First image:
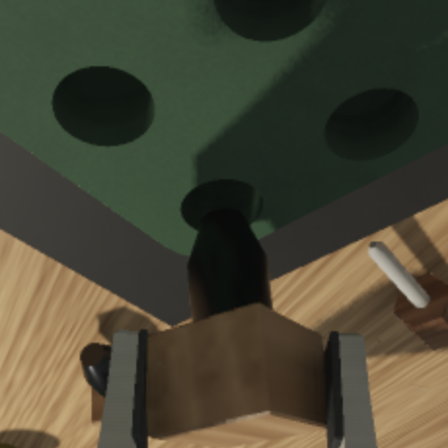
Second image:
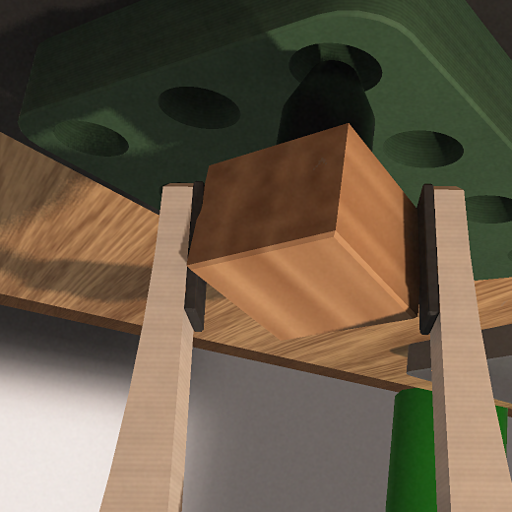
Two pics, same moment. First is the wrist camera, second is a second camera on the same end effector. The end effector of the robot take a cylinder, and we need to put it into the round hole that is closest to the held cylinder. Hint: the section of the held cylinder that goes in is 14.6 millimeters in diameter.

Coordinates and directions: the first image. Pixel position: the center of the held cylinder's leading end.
(223, 219)
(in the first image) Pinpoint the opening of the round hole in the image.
(222, 208)
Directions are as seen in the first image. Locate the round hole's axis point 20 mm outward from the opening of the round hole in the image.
(231, 300)
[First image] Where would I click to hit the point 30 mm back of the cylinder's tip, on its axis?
(238, 377)
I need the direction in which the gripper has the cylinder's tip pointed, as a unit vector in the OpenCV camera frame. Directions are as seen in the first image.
[-0.09, -0.97, 0.23]
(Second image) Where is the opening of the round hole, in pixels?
(335, 70)
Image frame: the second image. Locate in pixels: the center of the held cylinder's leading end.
(334, 77)
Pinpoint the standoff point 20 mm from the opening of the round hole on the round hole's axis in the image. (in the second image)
(321, 182)
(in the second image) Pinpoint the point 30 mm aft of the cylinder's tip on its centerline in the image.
(312, 233)
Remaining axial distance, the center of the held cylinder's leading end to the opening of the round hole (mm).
1.9 mm
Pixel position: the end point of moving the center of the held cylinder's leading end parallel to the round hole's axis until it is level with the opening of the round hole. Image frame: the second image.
(335, 67)
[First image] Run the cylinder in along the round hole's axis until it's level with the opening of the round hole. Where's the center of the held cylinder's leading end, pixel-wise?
(222, 210)
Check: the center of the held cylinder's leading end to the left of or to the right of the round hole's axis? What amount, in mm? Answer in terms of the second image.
left, 0.1 mm
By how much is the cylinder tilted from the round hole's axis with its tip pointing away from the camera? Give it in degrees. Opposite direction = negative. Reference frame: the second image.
12
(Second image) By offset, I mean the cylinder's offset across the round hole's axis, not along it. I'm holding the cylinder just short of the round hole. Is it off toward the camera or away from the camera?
It's off toward the camera.
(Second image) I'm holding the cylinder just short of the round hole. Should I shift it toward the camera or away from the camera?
I should shift it away from the camera.
